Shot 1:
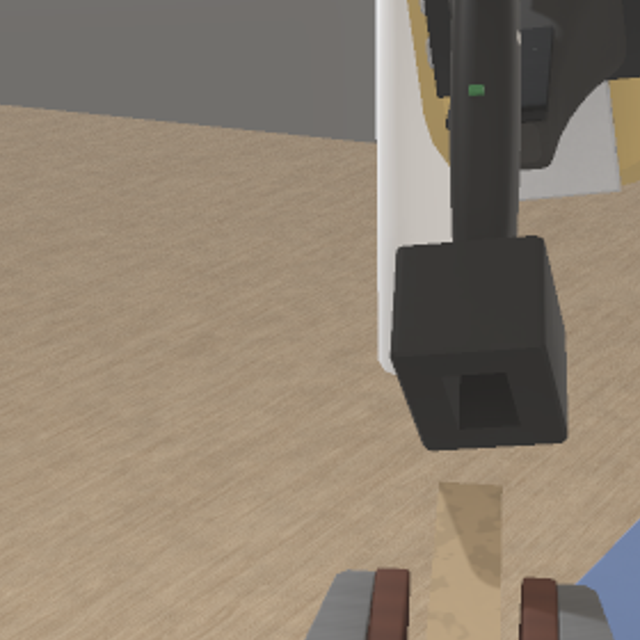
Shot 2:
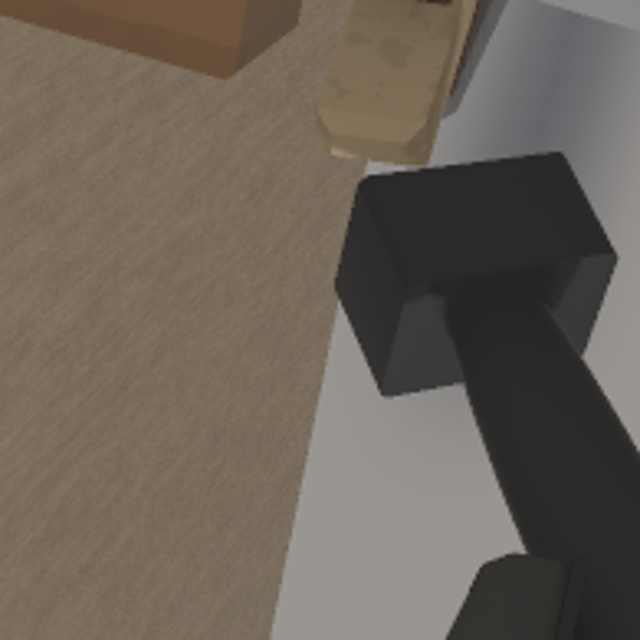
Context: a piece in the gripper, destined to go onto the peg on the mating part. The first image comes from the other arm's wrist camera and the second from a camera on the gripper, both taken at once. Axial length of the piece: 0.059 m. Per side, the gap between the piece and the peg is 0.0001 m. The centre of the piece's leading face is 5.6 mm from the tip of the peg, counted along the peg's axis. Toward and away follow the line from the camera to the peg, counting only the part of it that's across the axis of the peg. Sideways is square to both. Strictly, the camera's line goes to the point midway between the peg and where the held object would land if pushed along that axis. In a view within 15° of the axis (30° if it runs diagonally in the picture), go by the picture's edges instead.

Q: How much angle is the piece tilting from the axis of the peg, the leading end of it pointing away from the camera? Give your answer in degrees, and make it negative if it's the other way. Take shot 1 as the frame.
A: 31
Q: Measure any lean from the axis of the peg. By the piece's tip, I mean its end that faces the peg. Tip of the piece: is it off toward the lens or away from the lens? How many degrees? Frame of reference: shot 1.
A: Away from the lens, 31°
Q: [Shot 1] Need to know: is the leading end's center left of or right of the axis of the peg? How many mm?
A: 0.6 mm right
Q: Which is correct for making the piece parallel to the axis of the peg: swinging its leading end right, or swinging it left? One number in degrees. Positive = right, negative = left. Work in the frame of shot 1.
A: -1
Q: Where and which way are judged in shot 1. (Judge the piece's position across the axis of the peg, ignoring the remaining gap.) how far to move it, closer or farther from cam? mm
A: farther, 6.7 mm
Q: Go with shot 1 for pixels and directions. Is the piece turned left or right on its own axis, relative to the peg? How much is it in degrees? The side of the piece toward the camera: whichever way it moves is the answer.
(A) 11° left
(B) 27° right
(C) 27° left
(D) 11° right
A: A
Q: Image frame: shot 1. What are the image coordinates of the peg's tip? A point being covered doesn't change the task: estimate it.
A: [468, 520]
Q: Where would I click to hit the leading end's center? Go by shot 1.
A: [481, 401]
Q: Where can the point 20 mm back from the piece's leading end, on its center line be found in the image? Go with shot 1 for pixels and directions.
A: [484, 190]
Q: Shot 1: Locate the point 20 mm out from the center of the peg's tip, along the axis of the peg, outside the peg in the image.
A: [475, 390]
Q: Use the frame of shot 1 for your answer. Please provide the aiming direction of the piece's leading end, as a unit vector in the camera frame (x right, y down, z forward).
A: [-0.04, 0.72, -0.70]
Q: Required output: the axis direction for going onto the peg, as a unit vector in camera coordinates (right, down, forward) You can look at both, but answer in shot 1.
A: [-0.06, 0.25, -0.97]
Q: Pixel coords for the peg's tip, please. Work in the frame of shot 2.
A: [368, 149]
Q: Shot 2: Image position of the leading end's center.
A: [449, 218]
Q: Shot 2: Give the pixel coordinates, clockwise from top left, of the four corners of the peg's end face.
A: [329, 132], [405, 144], [406, 166], [331, 155]
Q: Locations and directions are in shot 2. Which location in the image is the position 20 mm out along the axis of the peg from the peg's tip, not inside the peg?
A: [293, 377]
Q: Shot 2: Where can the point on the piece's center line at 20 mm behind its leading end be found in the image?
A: [558, 446]
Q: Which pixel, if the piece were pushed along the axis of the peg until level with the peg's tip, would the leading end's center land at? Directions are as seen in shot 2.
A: [465, 158]
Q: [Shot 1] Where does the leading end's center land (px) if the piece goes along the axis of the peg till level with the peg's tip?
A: [480, 439]
